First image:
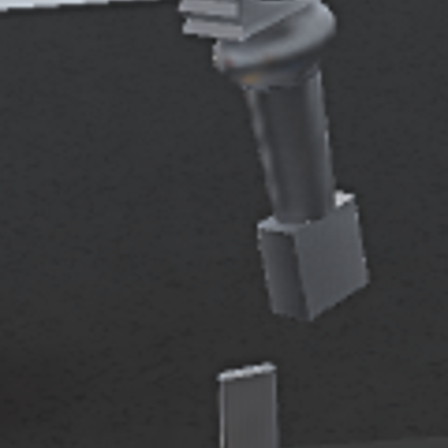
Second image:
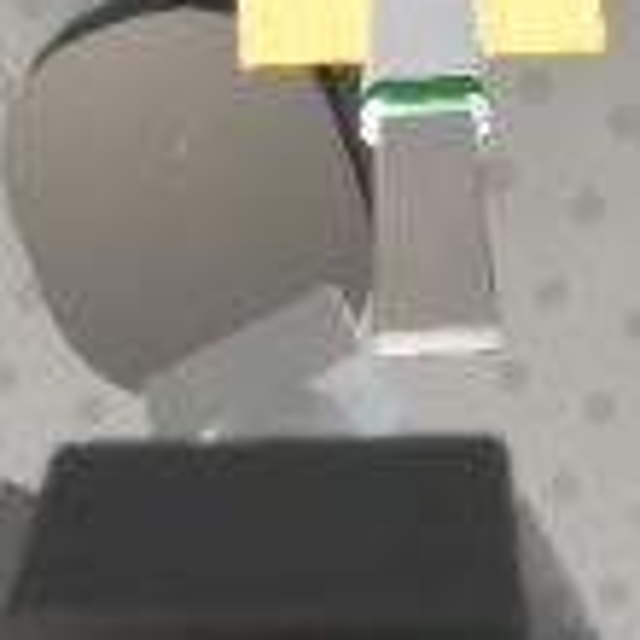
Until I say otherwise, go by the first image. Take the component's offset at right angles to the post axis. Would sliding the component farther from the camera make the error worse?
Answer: Yes
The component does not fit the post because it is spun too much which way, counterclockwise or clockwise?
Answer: counterclockwise
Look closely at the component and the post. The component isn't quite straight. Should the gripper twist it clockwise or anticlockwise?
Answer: clockwise
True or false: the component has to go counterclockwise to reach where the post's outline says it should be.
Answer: False.
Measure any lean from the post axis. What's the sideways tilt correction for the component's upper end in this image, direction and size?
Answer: Right, 6.5°
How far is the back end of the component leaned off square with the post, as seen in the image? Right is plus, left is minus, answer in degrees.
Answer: -6.5°
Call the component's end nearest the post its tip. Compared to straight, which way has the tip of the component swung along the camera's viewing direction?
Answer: Away from the camera
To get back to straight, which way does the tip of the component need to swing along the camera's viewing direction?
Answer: Toward the camera
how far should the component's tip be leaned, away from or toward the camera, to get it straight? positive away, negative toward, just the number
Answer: -5.6°
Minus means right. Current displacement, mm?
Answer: -11.5 mm
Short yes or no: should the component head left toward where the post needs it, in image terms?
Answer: Yes
